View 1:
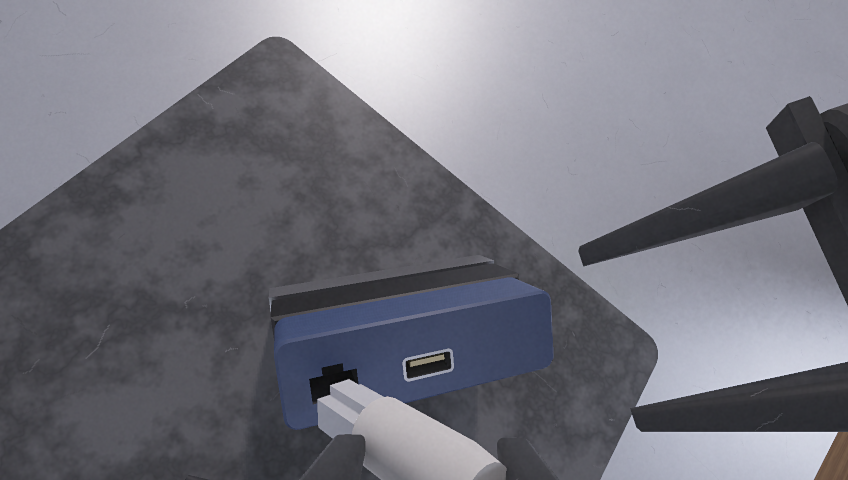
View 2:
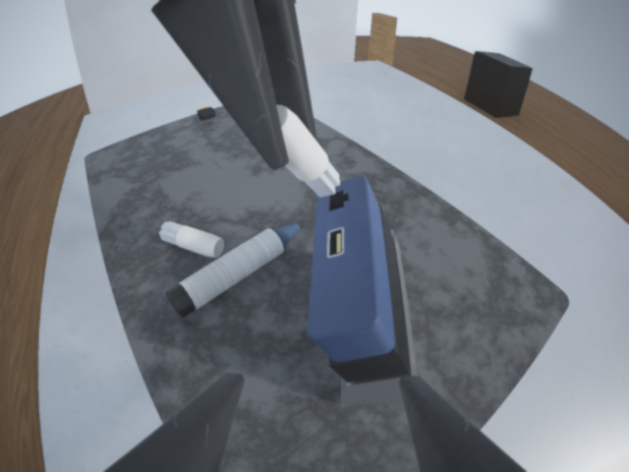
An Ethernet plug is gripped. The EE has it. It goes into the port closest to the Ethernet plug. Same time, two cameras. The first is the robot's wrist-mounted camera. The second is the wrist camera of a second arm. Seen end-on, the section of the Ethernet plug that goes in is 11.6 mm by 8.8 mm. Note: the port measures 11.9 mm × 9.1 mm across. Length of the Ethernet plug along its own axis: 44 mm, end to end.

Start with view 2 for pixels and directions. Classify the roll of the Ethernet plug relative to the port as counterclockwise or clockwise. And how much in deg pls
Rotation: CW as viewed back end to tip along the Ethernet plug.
clockwise, 6°
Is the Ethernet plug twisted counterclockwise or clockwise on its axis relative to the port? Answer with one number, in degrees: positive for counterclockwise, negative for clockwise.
-6
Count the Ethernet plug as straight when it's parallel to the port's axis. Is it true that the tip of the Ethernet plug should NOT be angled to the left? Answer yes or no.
no
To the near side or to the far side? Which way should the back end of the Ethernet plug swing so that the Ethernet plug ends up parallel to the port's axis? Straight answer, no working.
far side
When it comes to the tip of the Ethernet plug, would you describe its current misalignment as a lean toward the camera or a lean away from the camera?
Away
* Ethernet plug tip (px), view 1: (339, 404)
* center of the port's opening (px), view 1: (334, 386)
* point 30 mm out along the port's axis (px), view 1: (353, 454)
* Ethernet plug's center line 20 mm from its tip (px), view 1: (392, 439)
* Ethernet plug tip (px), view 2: (327, 183)
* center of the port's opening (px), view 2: (336, 200)
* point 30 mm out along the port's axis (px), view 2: (305, 143)
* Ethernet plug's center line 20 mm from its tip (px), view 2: (305, 158)
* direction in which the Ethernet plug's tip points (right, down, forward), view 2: [0.41, 0.31, 0.85]
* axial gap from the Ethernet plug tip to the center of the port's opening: 10 mm
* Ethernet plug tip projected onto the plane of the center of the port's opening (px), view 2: (336, 200)
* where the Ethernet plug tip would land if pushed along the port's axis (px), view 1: (334, 386)
